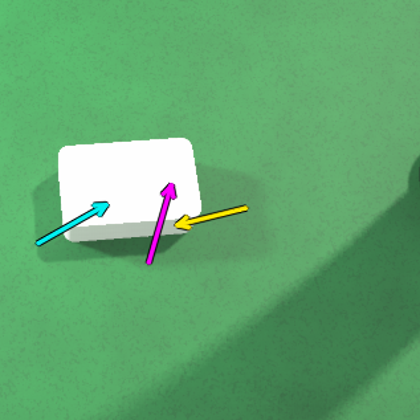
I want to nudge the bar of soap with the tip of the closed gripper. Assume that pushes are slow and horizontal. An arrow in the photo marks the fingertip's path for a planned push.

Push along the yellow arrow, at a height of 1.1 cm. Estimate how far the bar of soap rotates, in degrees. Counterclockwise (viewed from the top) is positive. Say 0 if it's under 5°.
-14
